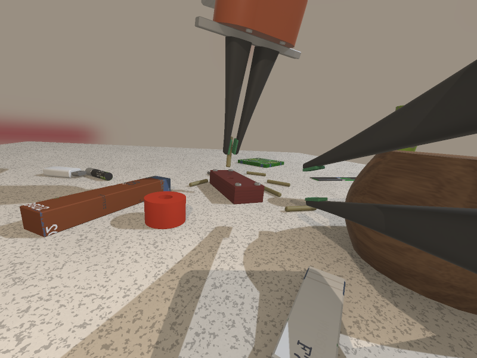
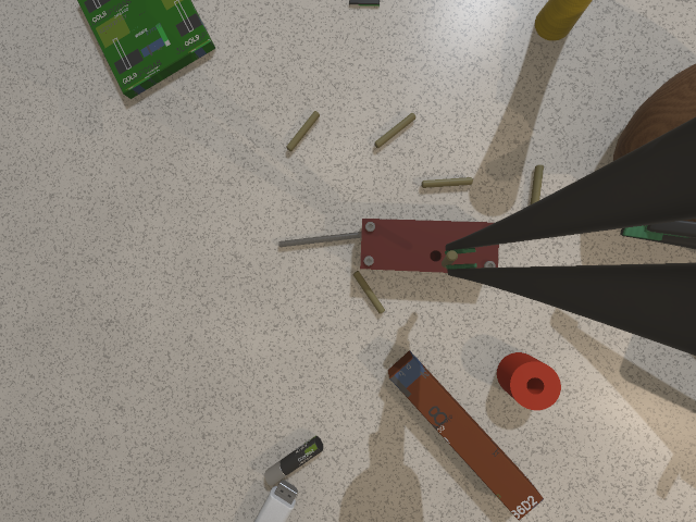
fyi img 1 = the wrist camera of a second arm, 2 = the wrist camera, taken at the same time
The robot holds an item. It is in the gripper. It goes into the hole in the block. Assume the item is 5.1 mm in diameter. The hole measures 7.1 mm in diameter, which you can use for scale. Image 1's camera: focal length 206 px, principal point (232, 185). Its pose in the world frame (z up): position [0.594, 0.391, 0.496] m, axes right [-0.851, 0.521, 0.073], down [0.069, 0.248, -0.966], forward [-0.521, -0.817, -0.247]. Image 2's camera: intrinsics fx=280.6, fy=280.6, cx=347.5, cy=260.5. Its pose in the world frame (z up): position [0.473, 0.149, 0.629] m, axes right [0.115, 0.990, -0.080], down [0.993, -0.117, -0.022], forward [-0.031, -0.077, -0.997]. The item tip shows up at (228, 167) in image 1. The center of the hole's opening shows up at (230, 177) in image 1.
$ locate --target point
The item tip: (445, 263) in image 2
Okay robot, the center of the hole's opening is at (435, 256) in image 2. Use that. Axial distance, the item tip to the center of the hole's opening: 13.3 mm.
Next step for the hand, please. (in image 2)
Tilt the item's rear end 10° right and 6° down in the image, pivoting on its tip. Move the item 2.8 mm left and 5.1 mm up in the image. Then slide it straight in.
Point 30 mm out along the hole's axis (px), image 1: (232, 152)
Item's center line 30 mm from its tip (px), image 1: (230, 140)
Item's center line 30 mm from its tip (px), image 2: (451, 256)
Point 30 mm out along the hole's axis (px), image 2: (448, 253)
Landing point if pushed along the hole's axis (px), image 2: (440, 264)
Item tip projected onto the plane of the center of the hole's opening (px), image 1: (227, 178)
